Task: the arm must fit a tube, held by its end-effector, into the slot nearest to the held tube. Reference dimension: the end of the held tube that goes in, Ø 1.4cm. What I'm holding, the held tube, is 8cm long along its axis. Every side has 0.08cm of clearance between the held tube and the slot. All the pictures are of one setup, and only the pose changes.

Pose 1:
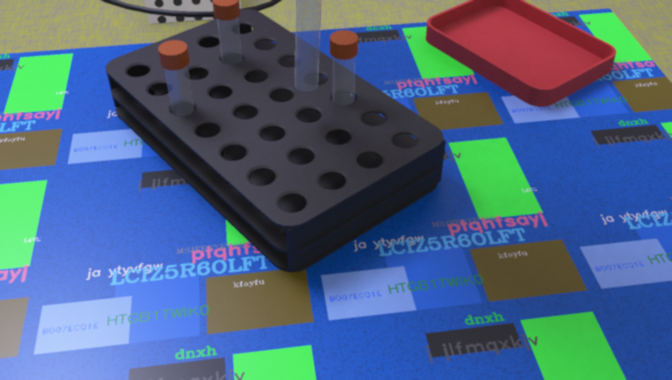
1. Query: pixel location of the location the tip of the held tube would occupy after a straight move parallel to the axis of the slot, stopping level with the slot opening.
[307, 119]
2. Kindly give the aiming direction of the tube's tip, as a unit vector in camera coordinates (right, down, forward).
[-0.05, 0.77, 0.64]

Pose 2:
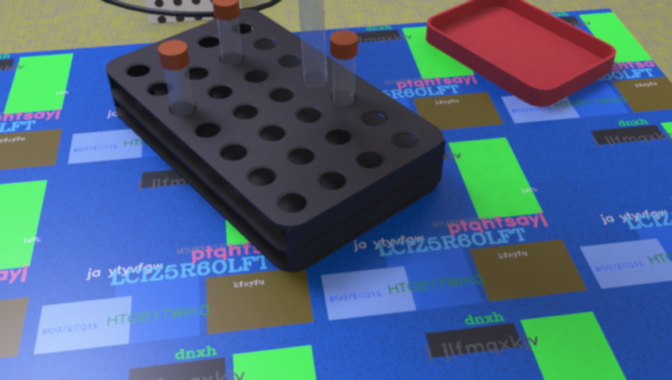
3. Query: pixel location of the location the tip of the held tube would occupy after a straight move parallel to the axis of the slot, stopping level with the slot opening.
[316, 116]
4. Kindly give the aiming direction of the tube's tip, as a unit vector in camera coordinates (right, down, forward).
[0.03, 0.73, 0.68]

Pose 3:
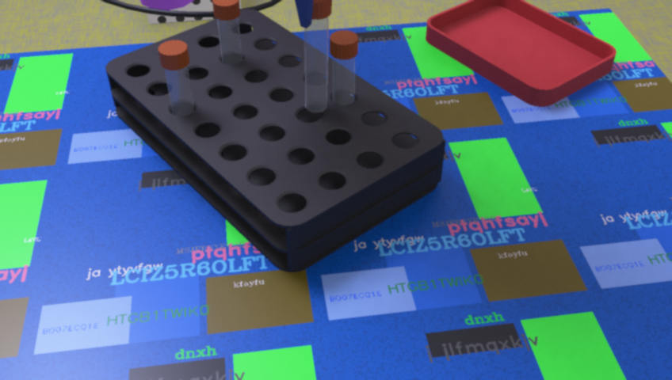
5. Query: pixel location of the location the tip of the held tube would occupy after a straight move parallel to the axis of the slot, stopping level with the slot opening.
[316, 107]
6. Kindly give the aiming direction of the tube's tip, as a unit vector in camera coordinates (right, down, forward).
[-0.02, 0.72, 0.70]

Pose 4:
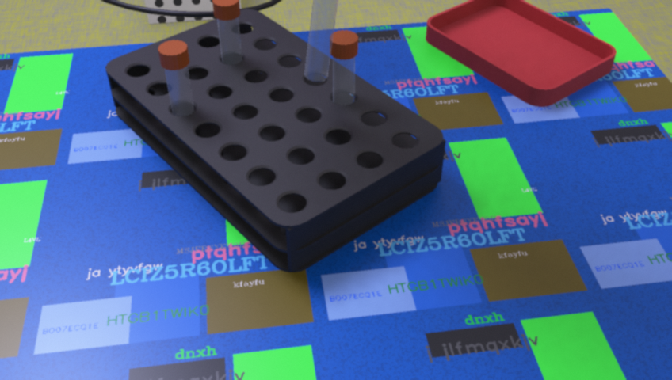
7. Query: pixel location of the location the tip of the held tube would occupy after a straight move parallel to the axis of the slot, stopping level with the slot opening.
[316, 116]
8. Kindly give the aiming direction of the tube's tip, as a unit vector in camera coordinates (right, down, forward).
[-0.13, 0.78, 0.61]

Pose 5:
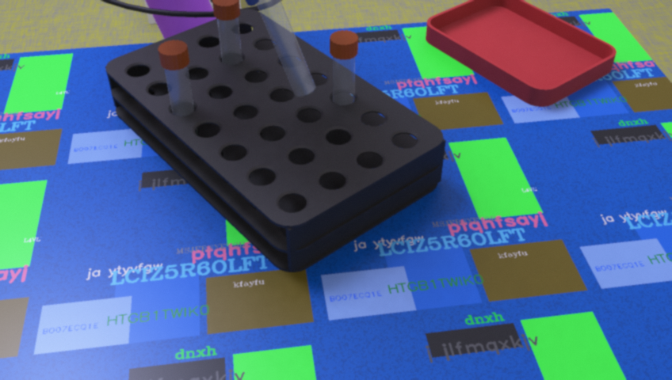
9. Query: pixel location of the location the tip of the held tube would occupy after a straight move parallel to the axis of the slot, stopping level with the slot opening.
[306, 108]
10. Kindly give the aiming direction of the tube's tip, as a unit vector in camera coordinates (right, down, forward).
[0.34, 0.79, 0.51]

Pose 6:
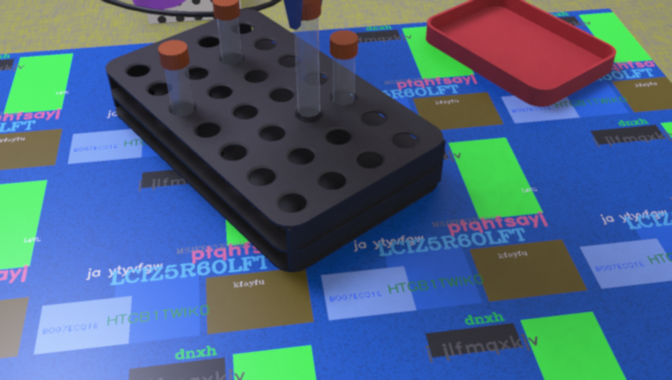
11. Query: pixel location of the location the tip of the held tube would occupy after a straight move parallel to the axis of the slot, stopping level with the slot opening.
[309, 114]
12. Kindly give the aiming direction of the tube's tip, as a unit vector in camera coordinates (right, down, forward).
[0.00, 0.74, 0.67]

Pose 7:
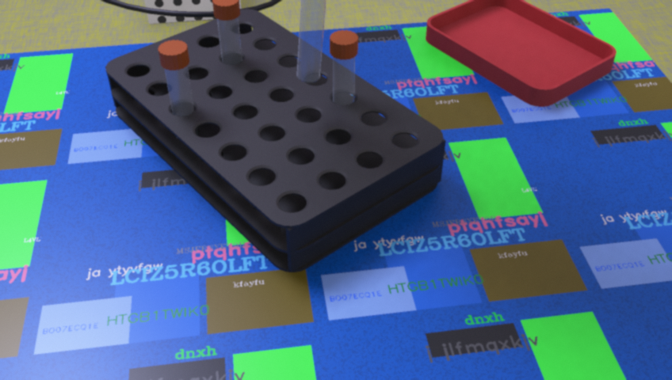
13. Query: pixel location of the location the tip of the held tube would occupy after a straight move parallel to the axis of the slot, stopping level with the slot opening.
[309, 116]
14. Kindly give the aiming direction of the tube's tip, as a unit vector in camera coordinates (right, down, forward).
[-0.08, 0.77, 0.63]

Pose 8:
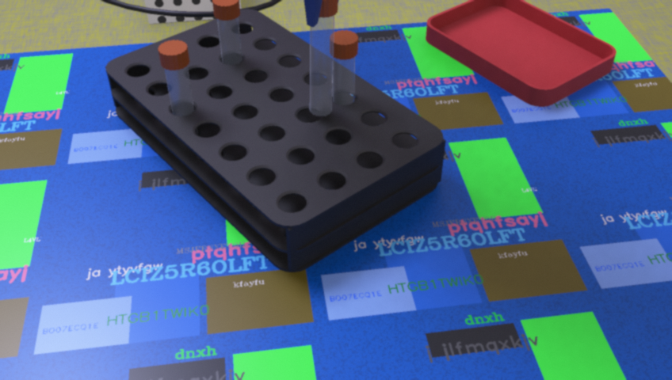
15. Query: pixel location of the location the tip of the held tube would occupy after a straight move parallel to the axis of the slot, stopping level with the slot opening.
[320, 114]
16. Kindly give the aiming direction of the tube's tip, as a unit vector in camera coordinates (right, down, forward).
[-0.03, 0.76, 0.65]
